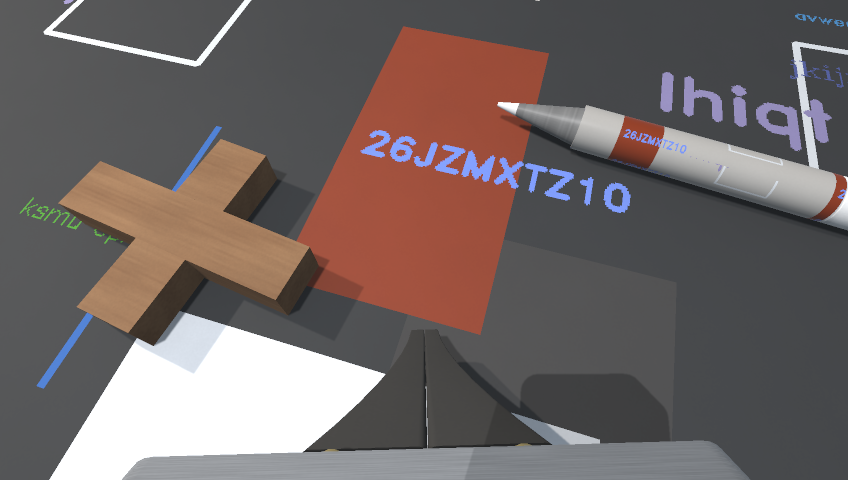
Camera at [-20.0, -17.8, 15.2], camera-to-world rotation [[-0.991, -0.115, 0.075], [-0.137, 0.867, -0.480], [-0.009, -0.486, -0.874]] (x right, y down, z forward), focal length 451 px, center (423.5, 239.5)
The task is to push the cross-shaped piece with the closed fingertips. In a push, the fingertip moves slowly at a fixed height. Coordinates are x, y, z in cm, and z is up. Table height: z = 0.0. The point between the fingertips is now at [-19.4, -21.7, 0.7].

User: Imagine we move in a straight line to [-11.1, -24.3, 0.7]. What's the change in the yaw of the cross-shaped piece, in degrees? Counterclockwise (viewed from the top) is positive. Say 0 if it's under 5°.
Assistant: 0

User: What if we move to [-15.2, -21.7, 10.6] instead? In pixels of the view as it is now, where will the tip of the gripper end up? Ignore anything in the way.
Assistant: [124, 113]

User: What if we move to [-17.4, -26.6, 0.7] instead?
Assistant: [390, 216]
